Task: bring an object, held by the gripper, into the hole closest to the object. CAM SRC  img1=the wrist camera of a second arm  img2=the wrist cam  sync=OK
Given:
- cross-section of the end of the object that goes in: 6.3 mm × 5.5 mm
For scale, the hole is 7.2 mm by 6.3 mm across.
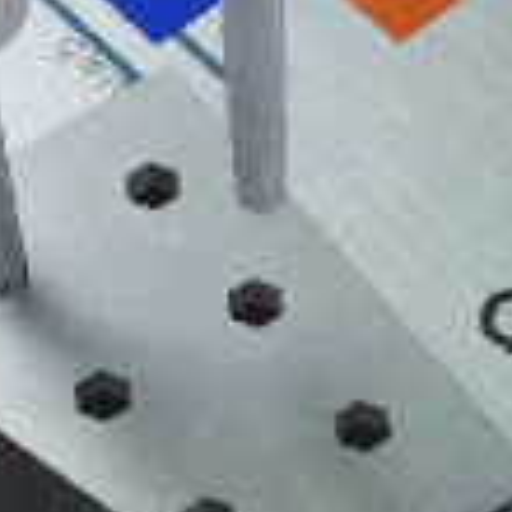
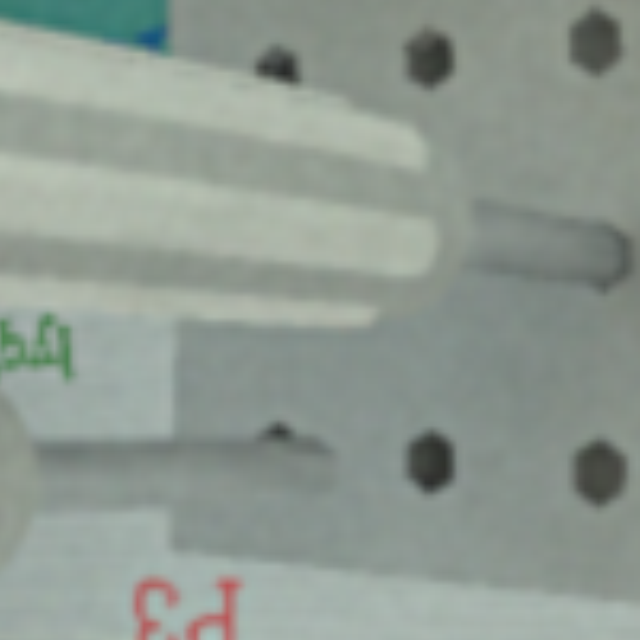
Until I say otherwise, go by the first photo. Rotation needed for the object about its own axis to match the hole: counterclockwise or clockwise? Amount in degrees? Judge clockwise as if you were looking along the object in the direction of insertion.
counterclockwise, 1.2 degrees
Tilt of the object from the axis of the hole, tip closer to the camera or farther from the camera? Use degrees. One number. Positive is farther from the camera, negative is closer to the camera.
0.0
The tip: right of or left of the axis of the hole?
right
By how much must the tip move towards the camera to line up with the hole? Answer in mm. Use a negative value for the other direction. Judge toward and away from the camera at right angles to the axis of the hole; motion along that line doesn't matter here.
-1.1
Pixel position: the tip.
(260, 195)
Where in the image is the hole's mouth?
(255, 303)
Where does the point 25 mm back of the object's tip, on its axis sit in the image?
(253, 39)
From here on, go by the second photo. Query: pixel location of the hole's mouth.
(431, 462)
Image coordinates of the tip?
(316, 468)
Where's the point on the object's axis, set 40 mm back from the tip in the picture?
(67, 476)
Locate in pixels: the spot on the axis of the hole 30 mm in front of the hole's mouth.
(284, 466)
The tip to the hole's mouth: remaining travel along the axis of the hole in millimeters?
21.6 mm
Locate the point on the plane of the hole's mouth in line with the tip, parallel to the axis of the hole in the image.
(418, 465)
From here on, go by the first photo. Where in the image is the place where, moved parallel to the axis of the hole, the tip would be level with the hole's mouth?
(266, 311)
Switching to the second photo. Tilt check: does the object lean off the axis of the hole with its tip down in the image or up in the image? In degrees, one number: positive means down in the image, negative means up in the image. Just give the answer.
0.0
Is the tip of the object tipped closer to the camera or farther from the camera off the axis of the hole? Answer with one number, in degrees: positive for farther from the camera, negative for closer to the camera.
0.0
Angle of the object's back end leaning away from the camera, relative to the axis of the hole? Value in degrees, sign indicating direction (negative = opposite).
0.0
